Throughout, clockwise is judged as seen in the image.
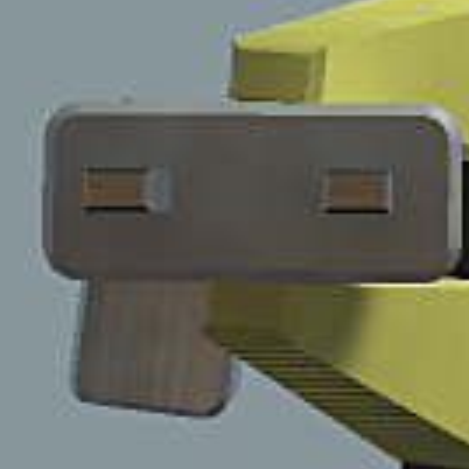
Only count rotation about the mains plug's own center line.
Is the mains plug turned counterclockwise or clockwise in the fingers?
Counterclockwise

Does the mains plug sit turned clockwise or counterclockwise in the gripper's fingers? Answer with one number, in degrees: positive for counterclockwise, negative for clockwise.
6

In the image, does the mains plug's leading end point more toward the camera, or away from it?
Toward
